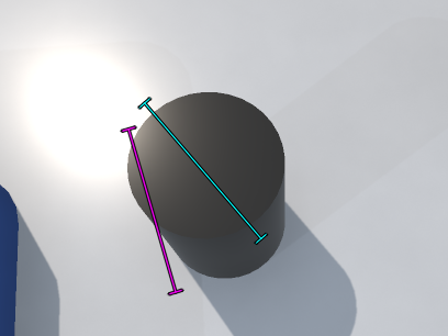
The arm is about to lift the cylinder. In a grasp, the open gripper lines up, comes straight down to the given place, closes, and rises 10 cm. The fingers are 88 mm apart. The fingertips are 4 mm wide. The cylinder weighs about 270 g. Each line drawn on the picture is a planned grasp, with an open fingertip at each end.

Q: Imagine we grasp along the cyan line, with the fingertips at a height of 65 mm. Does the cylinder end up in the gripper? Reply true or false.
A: true
